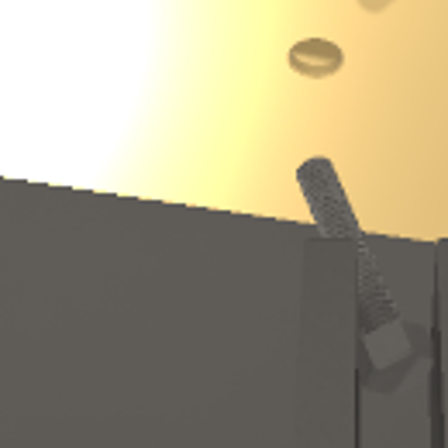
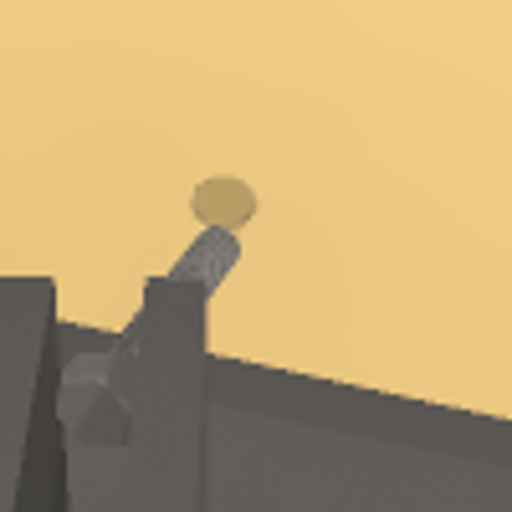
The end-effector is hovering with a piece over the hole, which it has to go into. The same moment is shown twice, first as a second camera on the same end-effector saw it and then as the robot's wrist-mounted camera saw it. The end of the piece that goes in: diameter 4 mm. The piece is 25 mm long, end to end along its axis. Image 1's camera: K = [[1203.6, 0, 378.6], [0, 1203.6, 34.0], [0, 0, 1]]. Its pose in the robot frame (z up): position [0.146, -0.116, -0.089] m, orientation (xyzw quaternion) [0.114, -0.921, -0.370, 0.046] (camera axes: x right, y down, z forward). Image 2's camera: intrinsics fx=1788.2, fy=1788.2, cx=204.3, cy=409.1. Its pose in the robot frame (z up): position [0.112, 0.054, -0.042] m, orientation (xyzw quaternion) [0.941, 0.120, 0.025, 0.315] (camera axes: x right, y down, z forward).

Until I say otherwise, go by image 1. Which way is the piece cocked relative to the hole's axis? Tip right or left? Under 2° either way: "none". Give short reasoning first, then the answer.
Tip at (313, 168)
20 mm back along its center line: (382, 328)
If it were straight, that would be at (304, 340)
The difference has a component of 77.1 px right
At about 11.04 px/mm, that's 77.1 / 11.04 = 7.0 mm
Its tail end leans asin(7.0 / 20) = 20° that way, so its tip points left
So: Left
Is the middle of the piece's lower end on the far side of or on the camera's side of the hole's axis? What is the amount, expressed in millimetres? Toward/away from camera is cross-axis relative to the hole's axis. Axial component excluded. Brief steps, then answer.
Image 1: tip at (313, 168), hole at (316, 58)
Image 2: tip at (219, 245), hole at (223, 205)
Let g be the gap along the axis, d the offset away from image 1's camera, and s the offset to the right in image 1
s ≈ 0.3 mm
In image 1 it looks 11.2 mm out along the axis: 0.71 g + 0.71 d = 11.2
In image 2 it looks 3.3 mm out along the axis: 0.5 g - 0.86 d - 0.04 s = 3.3
Solving: g = 12.4 mm, d = 3.4 mm
So: Far side, 3.4 mm
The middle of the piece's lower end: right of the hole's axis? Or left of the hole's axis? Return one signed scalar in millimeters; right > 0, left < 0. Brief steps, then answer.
Tip at (313, 168), hole at (316, 58)
Gap along the axis ≈ 12.4 mm
Pushed straight in, it lands at (317, 81)
Its miss has a component of 3.0 px right
Scale that way ≈ 9.22 px/mm
Offset = 3.0 / 9.22 = 0.3 mm
So: 0.3
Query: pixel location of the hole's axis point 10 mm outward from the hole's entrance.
(312, 128)
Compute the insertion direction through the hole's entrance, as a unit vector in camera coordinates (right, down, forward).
[0.00, -0.69, 0.72]
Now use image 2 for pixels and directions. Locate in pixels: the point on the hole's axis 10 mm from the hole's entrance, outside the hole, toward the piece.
(221, 265)
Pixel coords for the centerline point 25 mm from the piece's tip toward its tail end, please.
(92, 413)
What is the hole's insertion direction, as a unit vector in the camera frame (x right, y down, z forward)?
[0.03, -0.60, 0.80]
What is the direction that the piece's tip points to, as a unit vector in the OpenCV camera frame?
[0.38, -0.55, 0.74]
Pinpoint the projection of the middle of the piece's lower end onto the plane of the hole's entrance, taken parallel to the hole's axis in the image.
(222, 171)
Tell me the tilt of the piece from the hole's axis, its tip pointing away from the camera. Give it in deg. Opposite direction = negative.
-1
